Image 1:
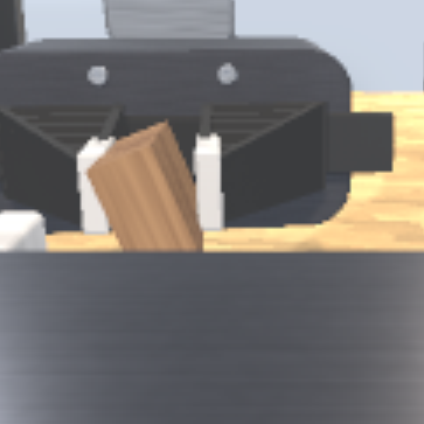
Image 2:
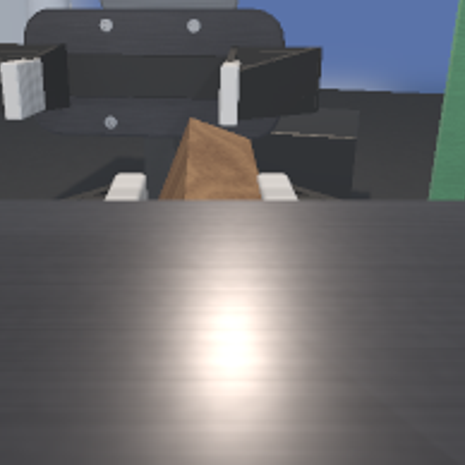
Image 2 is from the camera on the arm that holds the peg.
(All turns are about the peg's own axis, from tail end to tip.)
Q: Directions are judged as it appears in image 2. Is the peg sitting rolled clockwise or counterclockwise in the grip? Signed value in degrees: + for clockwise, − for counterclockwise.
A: 21
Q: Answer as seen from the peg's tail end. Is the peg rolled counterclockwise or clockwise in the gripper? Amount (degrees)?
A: clockwise, 21°
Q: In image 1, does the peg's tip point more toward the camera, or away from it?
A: toward
